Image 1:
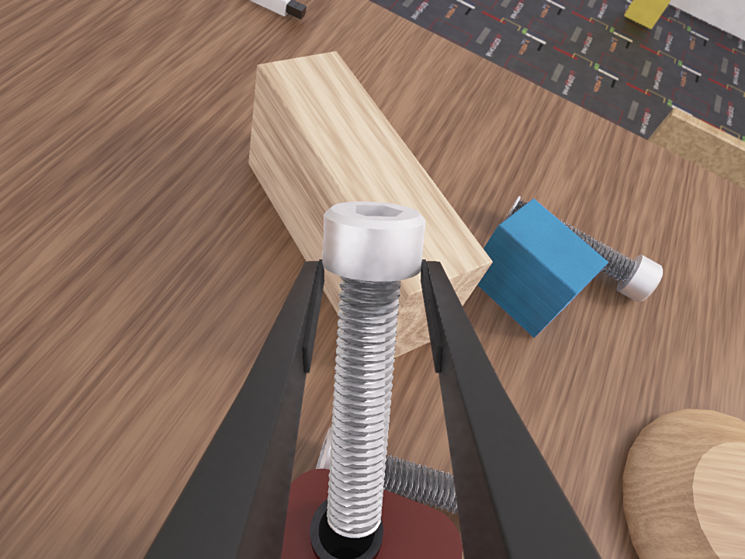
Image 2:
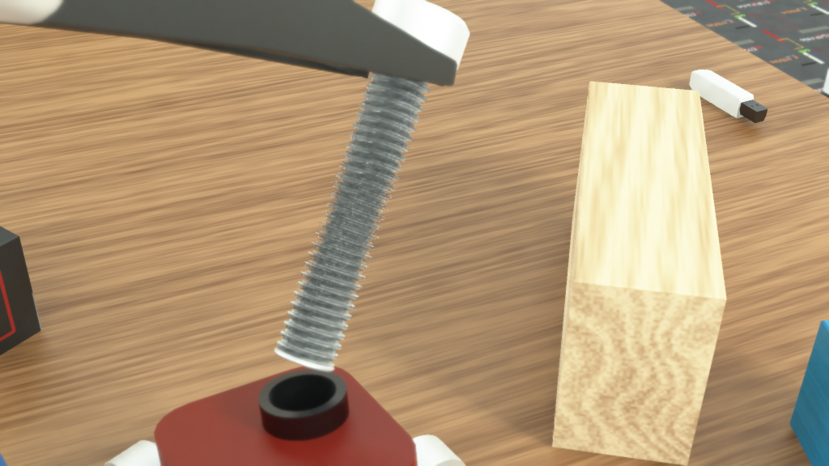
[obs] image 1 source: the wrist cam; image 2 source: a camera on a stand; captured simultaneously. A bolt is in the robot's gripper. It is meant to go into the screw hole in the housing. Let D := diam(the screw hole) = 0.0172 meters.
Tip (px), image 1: (353, 519)
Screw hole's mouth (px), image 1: (346, 529)
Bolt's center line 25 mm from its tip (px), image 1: (358, 446)
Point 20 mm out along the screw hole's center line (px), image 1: (347, 509)
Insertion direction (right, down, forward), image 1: [-0.04, 0.61, 0.79]
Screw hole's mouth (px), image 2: (302, 392)
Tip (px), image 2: (303, 361)
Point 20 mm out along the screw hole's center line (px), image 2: (292, 322)
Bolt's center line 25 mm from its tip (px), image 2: (336, 265)
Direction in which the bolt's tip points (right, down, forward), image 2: [-0.33, 0.95, -0.02]
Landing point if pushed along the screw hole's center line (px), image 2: (307, 394)
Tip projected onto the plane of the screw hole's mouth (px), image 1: (353, 529)

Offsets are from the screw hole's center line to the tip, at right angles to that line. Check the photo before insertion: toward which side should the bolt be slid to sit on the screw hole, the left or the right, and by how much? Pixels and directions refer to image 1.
The left, 1.9 mm

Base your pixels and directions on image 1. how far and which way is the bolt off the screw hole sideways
1.9 mm right

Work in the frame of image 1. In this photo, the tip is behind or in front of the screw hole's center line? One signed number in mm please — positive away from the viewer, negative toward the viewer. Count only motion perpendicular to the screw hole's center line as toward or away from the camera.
+0.1

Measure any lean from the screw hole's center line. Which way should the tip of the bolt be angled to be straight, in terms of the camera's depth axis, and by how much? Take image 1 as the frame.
Away from the camera, 33.7°

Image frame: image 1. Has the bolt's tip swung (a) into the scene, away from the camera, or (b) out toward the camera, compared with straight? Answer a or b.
b

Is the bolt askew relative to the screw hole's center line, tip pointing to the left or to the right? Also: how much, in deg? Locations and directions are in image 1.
1.5 degrees left

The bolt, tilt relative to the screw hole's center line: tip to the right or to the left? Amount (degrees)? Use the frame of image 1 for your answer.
1.5 degrees left

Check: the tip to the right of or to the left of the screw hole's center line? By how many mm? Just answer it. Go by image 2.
1.3 mm right

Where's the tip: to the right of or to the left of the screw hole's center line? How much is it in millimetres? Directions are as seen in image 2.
1.3 mm right

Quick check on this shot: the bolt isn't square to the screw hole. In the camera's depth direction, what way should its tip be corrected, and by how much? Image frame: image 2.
Away from the camera, 20.9°

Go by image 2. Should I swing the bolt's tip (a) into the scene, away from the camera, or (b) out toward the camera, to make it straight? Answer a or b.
a
